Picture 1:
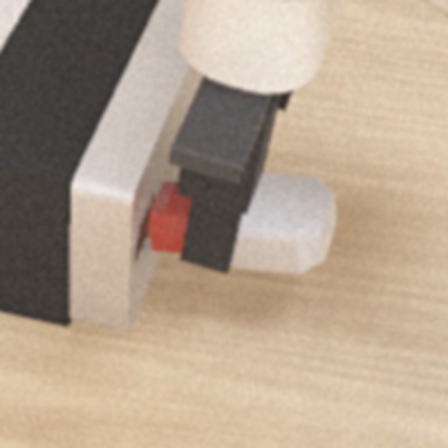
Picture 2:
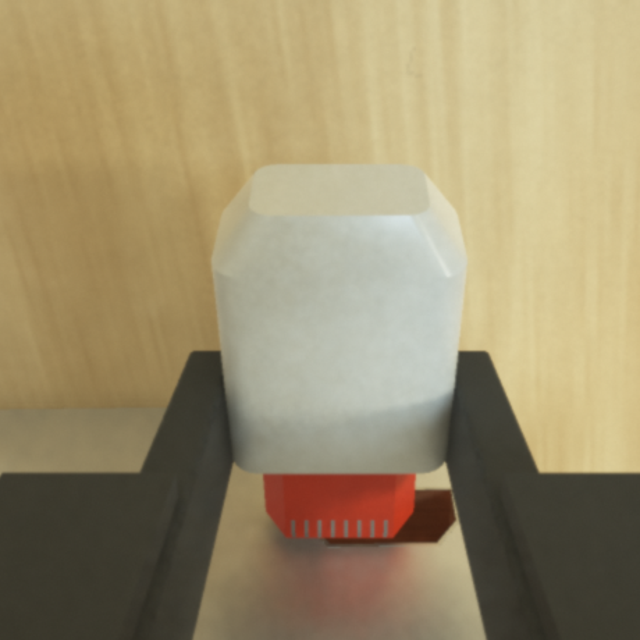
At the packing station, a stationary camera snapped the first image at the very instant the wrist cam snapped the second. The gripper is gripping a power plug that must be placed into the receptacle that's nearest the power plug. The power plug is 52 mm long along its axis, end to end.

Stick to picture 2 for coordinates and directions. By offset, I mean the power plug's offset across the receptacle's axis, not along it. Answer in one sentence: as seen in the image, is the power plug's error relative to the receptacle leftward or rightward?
Its error is leftward.
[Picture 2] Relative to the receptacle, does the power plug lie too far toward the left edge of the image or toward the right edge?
It lies too far toward the left edge.
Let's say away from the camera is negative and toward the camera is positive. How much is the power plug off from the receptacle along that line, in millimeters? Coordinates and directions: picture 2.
+0.8 mm
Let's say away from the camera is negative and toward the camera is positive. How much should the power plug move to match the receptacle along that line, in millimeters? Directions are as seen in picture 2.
-0.8 mm
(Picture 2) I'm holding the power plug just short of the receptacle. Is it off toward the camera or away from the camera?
It's off toward the camera.
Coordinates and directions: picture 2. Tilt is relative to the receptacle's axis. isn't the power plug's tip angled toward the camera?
no
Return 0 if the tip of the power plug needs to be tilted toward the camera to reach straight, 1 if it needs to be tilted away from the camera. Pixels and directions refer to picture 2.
0
